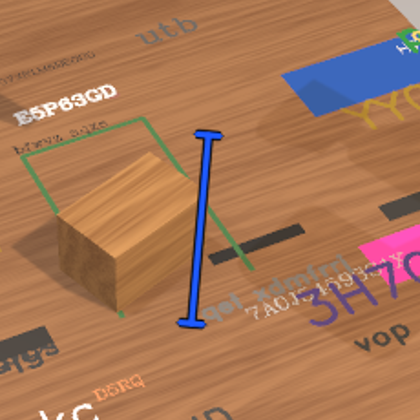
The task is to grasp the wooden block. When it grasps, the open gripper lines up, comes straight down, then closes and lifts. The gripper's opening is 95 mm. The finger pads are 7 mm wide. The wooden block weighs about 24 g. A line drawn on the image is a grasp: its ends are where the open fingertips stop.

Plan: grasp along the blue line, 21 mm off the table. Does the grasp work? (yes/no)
no
